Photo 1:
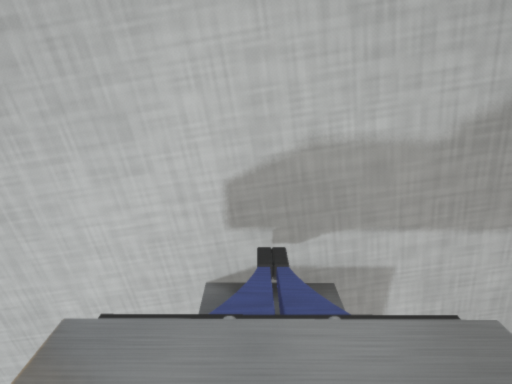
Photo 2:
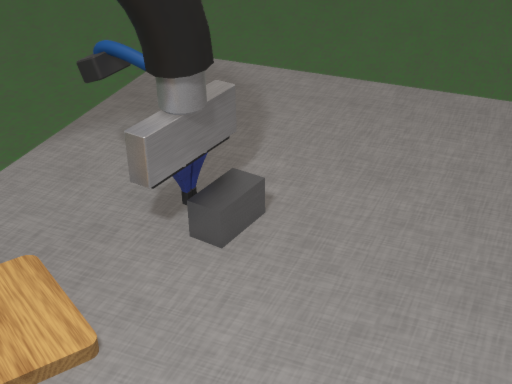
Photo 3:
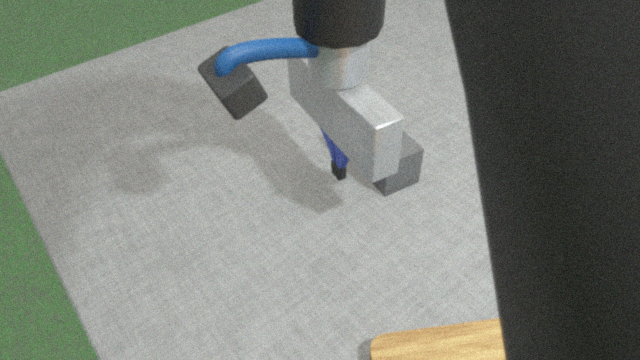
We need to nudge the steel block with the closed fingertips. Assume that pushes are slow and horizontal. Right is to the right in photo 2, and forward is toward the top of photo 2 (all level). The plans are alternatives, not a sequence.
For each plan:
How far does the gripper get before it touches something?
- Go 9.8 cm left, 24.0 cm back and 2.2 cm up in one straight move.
All the way
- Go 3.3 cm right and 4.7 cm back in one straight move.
About 2.5 cm
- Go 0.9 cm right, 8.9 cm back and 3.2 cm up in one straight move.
About 3.9 cm
